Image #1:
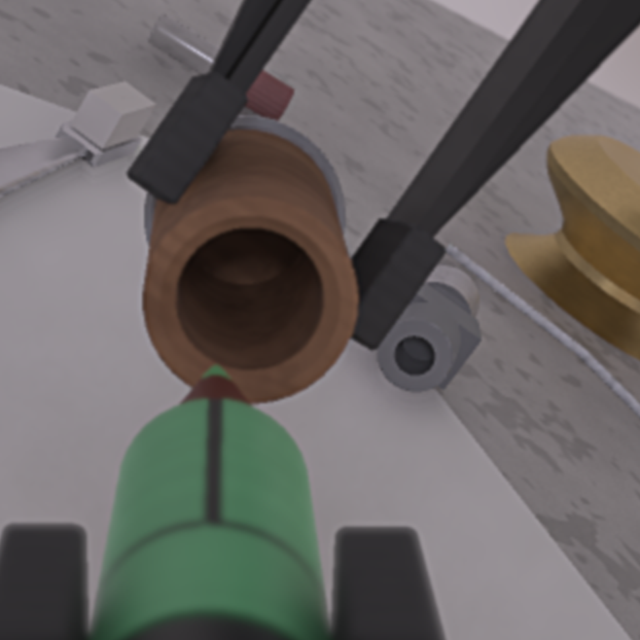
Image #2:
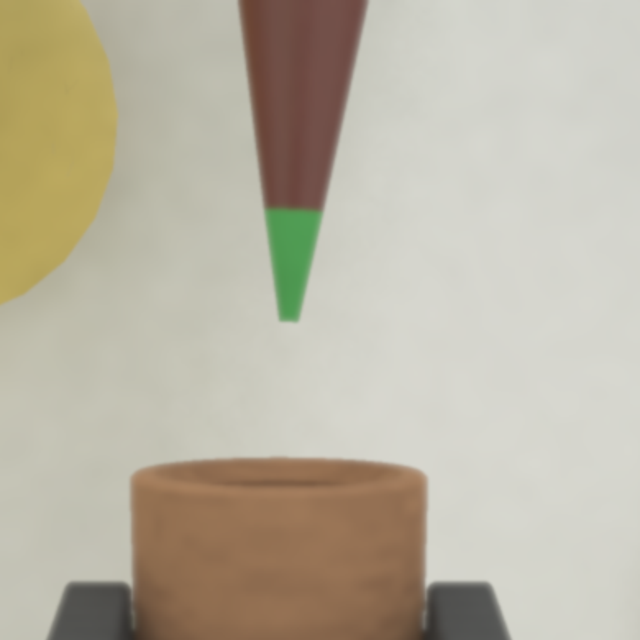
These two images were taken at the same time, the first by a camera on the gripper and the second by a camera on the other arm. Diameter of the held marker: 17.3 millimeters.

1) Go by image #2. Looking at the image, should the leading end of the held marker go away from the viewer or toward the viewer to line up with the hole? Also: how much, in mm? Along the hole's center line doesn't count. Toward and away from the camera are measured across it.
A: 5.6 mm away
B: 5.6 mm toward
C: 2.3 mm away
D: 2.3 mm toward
B
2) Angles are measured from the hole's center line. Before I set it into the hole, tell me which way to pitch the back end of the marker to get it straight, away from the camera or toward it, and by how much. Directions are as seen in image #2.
Away from the camera by 3°
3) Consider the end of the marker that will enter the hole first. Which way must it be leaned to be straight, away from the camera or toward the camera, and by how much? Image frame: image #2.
Toward the camera, 3°
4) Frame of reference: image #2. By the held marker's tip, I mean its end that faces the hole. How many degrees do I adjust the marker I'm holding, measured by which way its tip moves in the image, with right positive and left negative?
2°
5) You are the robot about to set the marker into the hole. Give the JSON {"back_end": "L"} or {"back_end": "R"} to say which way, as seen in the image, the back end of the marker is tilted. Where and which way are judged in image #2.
{"back_end": "R"}
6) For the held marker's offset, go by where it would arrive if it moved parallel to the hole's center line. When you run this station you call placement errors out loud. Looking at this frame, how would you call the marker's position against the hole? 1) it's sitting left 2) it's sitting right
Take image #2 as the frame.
2
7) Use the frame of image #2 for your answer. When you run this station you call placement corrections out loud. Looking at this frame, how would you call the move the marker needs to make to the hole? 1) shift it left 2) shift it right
1
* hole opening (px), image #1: (250, 304)
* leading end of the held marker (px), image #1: (216, 373)
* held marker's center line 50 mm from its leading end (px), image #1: (212, 542)
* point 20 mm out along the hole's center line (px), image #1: (253, 361)
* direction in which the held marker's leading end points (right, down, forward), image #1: [-0.02, -0.36, 0.93]
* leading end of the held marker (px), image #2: (288, 321)
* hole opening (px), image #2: (278, 472)
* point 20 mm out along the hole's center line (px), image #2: (278, 233)
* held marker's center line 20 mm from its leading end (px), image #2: (299, 81)
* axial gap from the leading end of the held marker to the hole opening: 12.8 mm
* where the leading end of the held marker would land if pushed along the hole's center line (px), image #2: (288, 465)
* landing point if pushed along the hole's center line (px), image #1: (216, 336)
